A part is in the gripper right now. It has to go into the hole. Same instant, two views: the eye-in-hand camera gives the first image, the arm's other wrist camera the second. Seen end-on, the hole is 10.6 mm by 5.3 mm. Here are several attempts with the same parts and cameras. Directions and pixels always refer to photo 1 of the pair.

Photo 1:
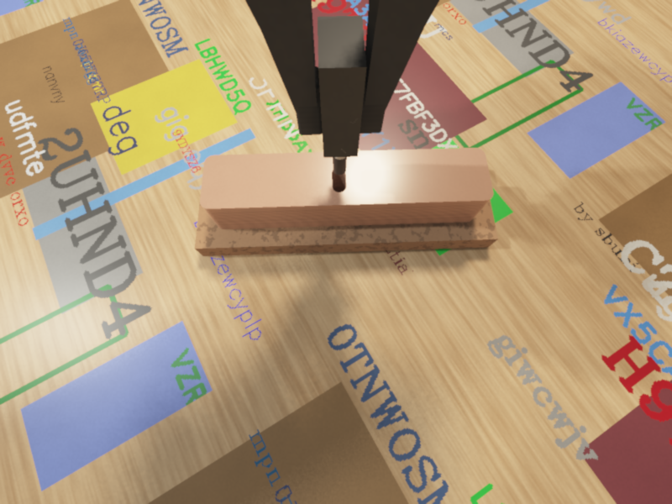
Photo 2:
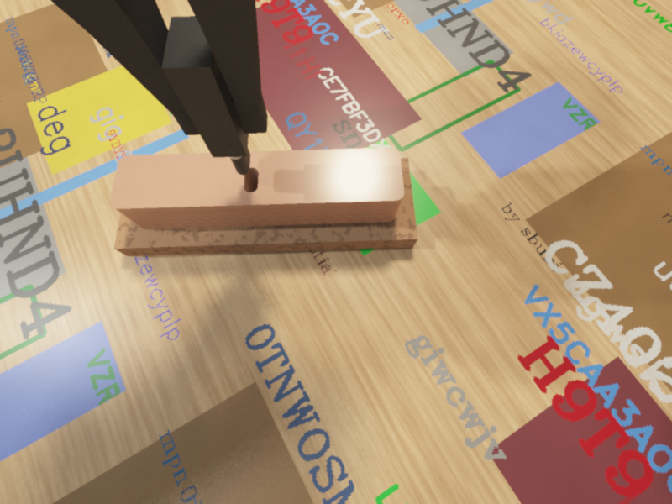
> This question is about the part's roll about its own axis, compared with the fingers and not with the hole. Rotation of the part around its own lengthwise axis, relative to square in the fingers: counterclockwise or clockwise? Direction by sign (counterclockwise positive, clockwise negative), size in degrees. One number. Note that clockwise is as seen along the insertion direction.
0
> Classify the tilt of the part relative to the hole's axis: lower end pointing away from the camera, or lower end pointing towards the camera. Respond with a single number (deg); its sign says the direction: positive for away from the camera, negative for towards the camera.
0
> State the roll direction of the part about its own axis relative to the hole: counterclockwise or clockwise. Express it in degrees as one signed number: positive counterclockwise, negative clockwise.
0
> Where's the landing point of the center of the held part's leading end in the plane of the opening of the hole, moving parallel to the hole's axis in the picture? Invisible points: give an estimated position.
x=339, y=179

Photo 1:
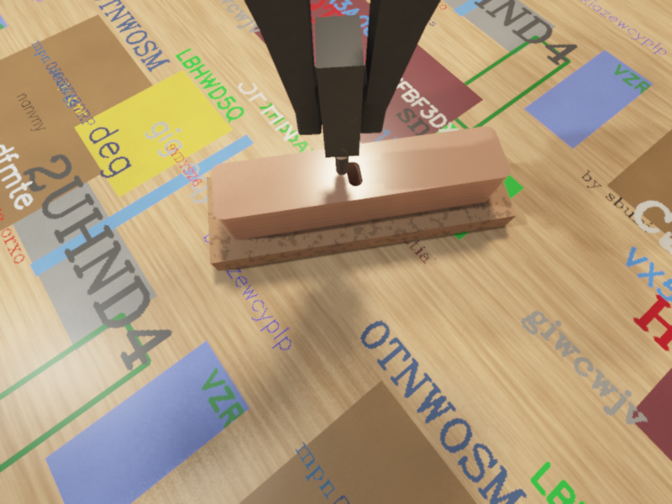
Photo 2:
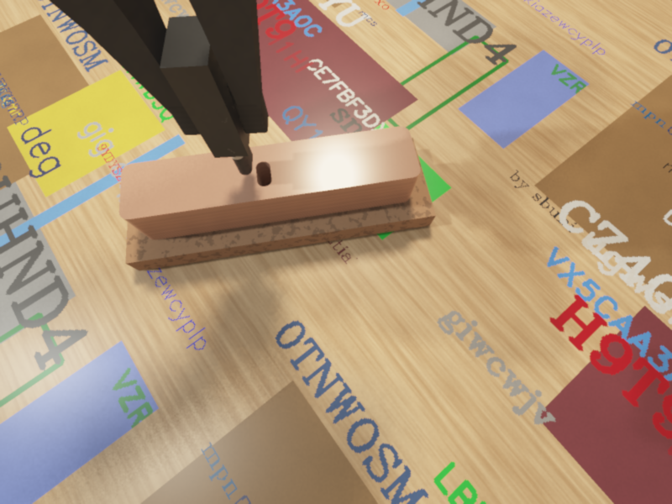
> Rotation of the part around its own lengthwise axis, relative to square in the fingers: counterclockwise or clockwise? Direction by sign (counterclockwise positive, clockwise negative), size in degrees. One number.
0
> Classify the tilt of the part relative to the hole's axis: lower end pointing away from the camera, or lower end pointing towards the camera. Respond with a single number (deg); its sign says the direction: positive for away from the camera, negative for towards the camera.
0
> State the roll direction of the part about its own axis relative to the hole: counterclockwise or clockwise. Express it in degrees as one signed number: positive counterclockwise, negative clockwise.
-7
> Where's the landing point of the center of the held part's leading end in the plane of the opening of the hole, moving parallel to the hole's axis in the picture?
x=341, y=174

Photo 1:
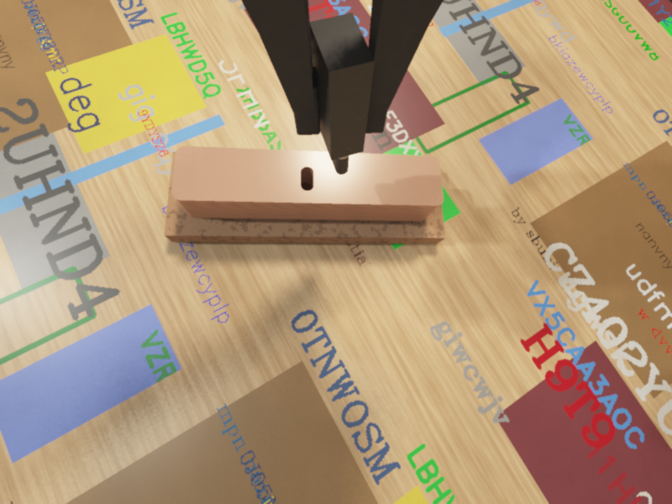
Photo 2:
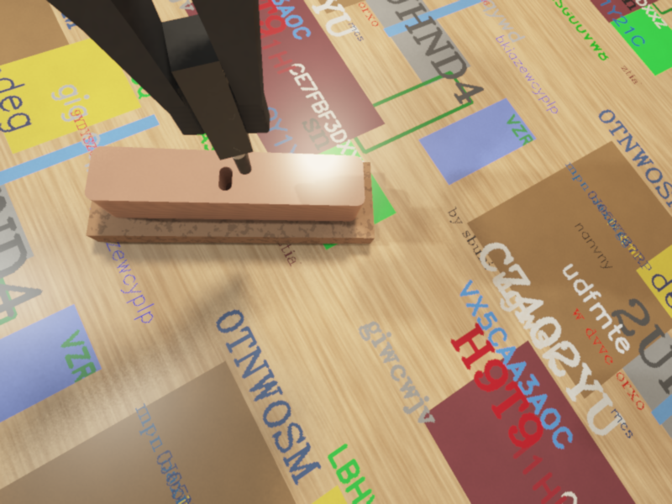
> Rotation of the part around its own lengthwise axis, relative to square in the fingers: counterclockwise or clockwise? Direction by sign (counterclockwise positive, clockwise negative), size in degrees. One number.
+15
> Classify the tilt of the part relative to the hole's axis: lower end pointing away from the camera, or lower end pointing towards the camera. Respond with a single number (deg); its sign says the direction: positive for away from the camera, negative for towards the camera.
-4
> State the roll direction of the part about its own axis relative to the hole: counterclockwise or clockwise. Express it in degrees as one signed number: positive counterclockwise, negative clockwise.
+15
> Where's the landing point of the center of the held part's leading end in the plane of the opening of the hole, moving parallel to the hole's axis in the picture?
x=332, y=189

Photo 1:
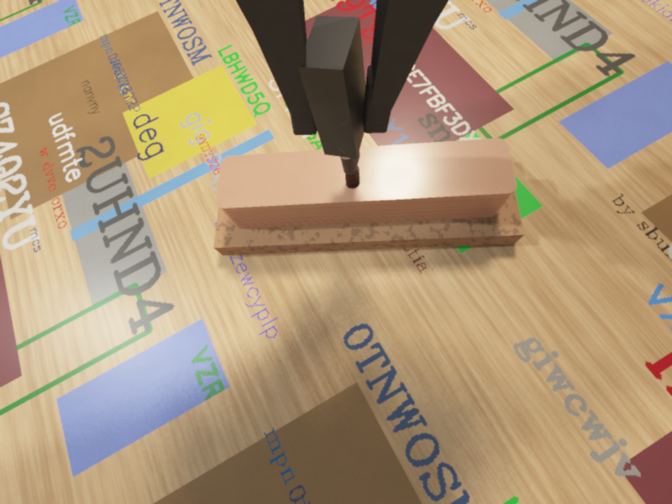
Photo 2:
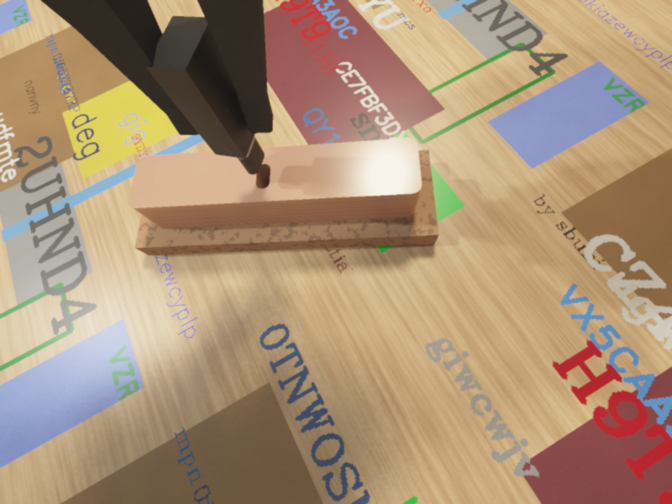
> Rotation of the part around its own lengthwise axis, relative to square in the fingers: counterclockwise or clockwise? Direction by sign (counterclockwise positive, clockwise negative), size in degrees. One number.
-17
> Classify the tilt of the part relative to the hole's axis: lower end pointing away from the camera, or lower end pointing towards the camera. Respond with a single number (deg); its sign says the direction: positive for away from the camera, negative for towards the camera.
0
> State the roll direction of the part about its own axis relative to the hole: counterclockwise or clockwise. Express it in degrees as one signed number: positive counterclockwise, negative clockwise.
-15
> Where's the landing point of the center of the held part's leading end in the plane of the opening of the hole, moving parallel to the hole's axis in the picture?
x=353, y=176
